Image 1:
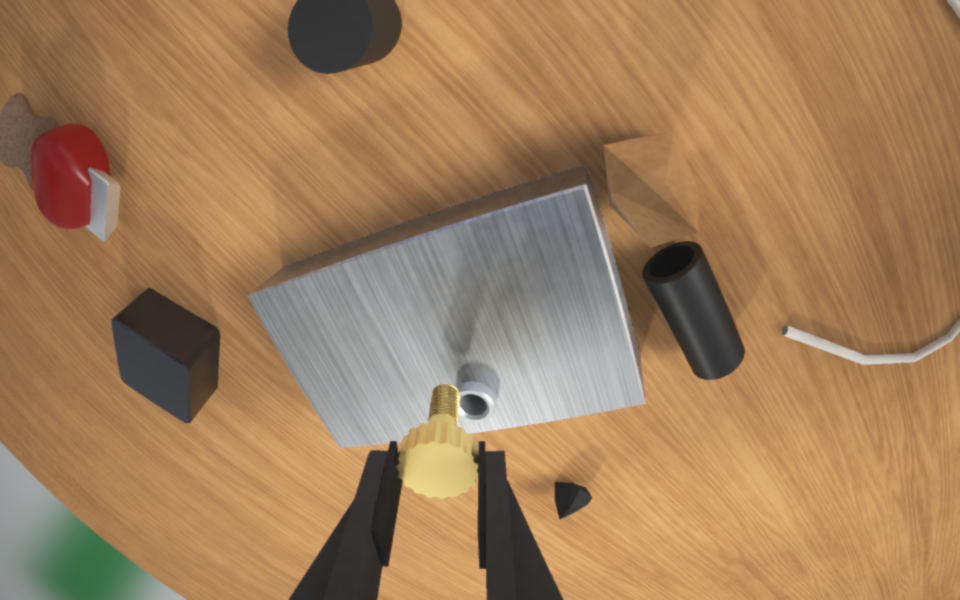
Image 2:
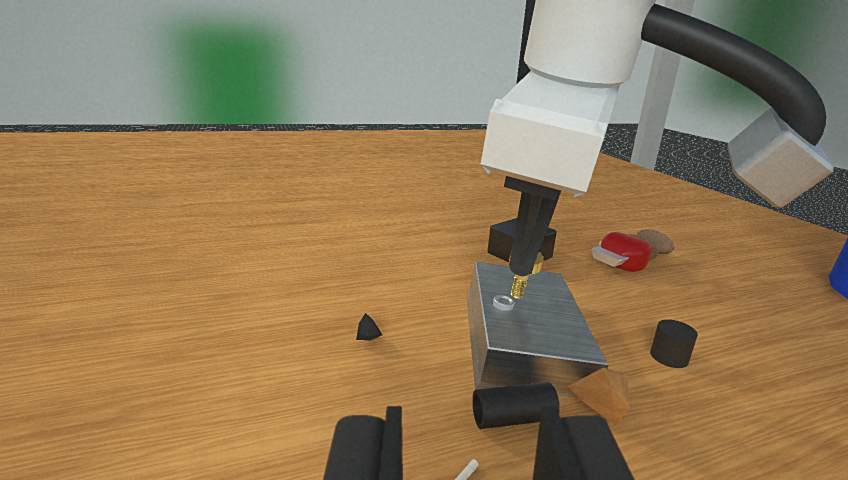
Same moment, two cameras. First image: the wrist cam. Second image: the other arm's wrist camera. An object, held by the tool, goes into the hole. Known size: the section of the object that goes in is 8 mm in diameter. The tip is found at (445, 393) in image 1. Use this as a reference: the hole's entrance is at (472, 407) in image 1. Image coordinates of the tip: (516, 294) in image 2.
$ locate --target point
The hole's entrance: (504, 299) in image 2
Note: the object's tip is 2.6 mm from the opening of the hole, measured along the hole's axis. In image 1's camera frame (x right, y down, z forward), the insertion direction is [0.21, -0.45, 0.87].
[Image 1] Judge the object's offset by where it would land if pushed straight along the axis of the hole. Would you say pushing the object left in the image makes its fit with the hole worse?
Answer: Yes

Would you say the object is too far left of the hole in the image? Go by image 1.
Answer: Yes

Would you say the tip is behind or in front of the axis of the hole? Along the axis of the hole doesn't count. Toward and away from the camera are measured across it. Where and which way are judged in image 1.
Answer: in front

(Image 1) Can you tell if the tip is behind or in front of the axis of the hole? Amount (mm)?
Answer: in front, 3.5 mm

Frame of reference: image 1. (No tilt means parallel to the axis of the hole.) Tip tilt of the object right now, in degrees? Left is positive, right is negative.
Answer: +10°

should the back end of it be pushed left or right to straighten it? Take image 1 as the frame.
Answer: left

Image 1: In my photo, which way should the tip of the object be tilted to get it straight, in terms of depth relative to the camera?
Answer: Toward the camera

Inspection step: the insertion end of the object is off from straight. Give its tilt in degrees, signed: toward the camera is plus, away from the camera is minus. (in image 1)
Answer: -6°
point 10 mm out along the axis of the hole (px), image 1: (464, 430)
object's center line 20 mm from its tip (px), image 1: (440, 442)
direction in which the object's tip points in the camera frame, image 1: [0.00, -0.43, 0.90]
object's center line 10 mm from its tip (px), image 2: (520, 282)
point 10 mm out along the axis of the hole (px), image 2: (507, 285)
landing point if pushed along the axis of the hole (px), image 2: (515, 298)
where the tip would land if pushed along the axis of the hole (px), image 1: (448, 388)

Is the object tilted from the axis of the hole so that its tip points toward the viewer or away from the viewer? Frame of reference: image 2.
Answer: away
